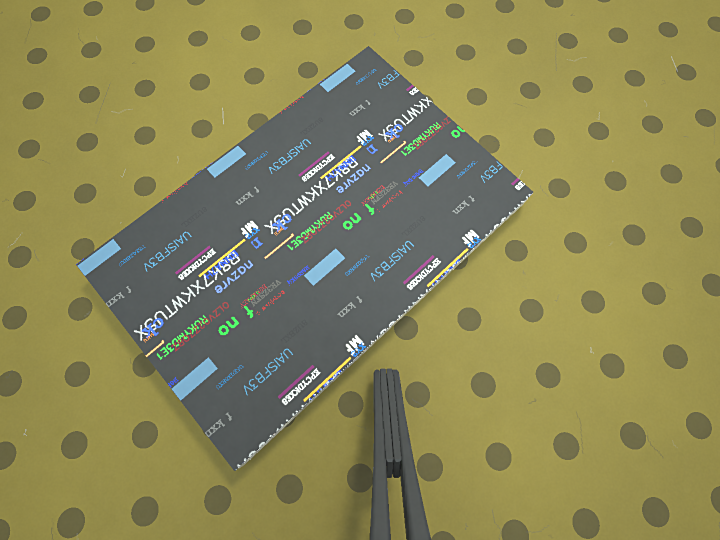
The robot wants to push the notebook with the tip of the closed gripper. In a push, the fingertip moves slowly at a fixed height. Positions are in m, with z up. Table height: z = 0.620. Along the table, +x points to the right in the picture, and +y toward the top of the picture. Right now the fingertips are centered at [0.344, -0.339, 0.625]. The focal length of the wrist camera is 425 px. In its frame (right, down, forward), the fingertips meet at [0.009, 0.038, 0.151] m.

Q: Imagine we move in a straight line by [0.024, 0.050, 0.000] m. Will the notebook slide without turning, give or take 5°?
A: No.

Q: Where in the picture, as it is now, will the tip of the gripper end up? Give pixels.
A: [445, 244]

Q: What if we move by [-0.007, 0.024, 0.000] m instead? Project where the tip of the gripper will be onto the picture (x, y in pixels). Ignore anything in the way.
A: [366, 311]

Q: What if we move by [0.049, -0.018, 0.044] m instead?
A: [598, 444]
